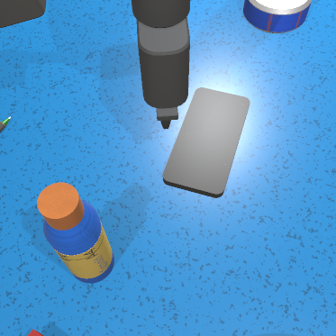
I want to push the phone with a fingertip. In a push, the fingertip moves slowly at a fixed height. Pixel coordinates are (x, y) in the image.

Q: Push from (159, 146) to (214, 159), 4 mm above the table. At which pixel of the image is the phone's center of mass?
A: (208, 138)

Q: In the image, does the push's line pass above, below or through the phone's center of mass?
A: Below it

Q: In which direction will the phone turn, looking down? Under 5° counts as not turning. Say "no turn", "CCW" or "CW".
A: CCW
